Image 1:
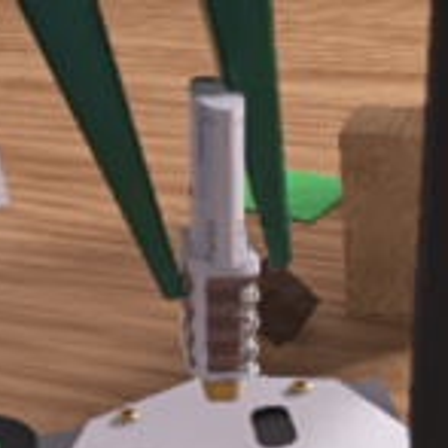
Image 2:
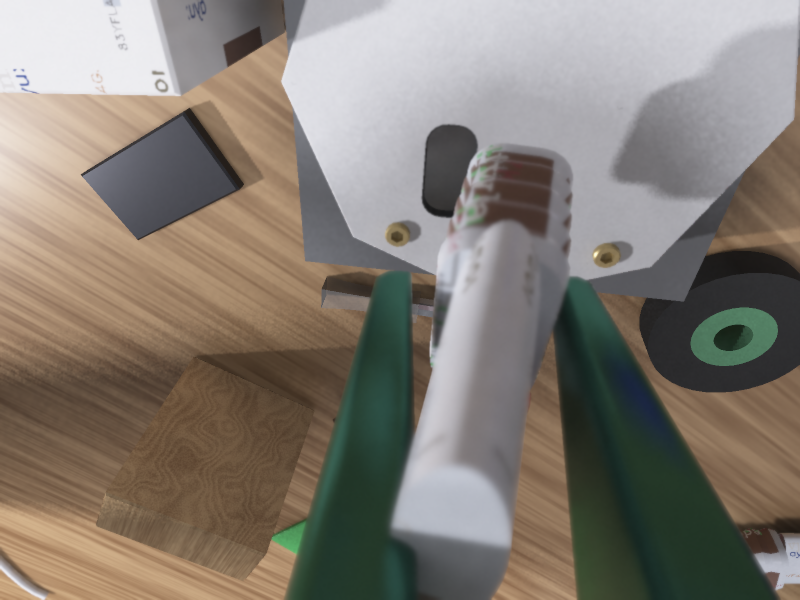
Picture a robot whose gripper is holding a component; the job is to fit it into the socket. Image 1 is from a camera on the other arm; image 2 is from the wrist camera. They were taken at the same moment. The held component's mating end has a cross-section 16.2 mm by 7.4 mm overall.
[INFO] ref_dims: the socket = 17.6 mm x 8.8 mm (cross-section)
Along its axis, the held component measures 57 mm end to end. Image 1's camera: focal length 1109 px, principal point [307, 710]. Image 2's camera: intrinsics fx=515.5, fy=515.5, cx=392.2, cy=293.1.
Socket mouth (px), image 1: [273, 426]
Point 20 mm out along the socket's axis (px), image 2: [441, 226]
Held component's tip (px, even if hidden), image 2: [514, 200]
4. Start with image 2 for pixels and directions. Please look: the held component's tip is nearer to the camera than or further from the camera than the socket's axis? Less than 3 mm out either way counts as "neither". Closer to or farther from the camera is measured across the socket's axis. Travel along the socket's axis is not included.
neither
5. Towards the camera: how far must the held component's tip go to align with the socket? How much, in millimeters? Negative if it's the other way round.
-1
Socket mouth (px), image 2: [448, 173]
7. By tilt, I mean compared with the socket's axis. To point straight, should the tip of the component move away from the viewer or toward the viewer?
away
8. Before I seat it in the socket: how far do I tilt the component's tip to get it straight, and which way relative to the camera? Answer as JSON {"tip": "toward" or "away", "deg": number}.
{"tip": "away", "deg": 5}
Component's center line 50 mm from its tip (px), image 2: [459, 486]
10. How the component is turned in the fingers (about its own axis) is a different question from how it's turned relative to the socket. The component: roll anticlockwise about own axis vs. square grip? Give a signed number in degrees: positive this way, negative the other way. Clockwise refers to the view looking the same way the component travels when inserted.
1
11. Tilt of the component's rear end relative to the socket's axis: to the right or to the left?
Left
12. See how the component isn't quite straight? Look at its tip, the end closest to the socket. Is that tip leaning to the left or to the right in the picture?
Right
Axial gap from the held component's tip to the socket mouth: 13 mm
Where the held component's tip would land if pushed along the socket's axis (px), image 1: [226, 438]
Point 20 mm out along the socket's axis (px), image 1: [264, 344]
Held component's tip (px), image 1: [219, 387]
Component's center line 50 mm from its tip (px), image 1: [215, 131]
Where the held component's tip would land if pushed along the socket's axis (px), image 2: [511, 169]
